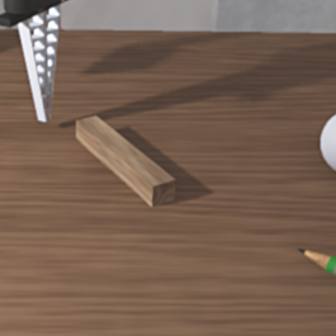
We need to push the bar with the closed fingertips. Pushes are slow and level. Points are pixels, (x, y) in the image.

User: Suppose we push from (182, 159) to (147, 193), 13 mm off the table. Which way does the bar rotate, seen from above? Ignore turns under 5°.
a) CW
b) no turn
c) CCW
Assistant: a
